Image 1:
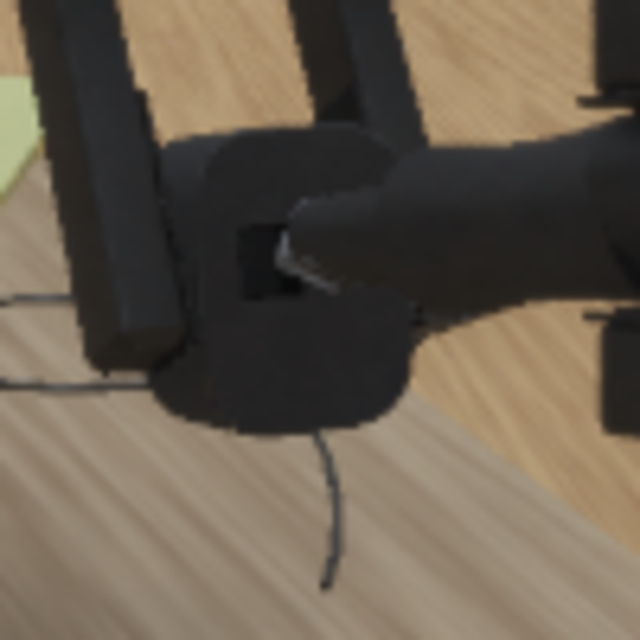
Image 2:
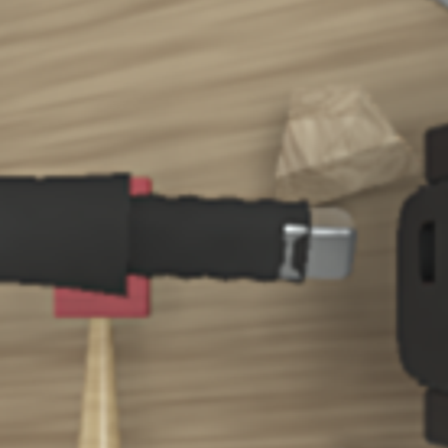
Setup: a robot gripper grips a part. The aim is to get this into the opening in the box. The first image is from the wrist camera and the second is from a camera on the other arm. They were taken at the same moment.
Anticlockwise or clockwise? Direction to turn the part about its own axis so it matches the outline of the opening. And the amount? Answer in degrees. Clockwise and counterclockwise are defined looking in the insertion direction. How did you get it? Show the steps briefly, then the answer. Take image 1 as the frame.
Across its tip, its midline runs from [300, 273] to [320, 218]
Matched to the opening, that would run from [312, 275] to [308, 216]
So it's rolled about 27° clockwise
=> anticlockwise, 27°

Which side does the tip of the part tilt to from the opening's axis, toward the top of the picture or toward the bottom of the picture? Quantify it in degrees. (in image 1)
down, 3°

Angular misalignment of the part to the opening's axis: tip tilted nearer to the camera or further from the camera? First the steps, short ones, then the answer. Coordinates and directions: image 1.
If it were straight, the part would be seen about 28° from end-on
It's seen about 26° from end-on
Its back end leans 28 - 26 = 2° nearer to the camera, so its tip points further from the camera
=> further

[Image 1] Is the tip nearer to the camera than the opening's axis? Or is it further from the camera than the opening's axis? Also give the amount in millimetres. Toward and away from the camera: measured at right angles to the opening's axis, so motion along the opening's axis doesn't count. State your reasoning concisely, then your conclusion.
Image 1: tip at [310, 246], opening at [272, 262]
Image 2: tip at [350, 244], opening at [427, 252]
Let g be the gap along the axis, d the offset away from image 1's camera, and s the offset downward in image 1
s ≈ -1.6 mm
In image 1 it looks 3.6 mm out along the axis: 0.46 g + 0.89 d + 0.01 s = 3.6
In image 2 it looks 9.2 mm out along the axis: 0.97 g + 0.01 d + 0.25 s = 9.2
Solving: g = 9.9 mm, d = -1.1 mm
=> nearer, 1.1 mm
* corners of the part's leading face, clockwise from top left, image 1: [295, 207], [344, 230], [325, 284], [275, 261]
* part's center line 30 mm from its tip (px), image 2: [99, 234]
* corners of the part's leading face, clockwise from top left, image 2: [348, 213], [357, 232], [351, 275], [342, 255]
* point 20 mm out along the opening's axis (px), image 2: [265, 251]
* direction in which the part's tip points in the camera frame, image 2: [0.99, 0.04, 0.10]
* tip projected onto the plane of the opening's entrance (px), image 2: [430, 244]
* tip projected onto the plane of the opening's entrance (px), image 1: [263, 245]
